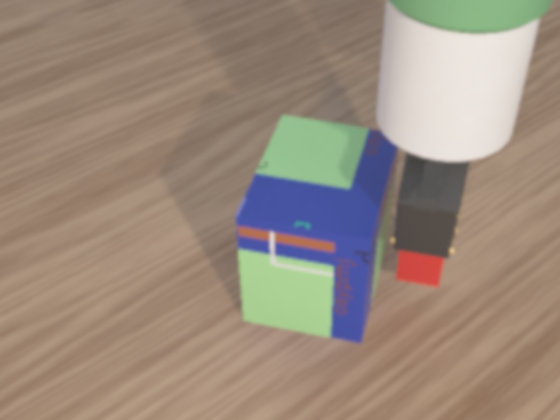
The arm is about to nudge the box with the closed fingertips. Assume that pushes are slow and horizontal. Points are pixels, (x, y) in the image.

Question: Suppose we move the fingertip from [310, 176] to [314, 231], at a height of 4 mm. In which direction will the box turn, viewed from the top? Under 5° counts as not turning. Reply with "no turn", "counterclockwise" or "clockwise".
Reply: no turn
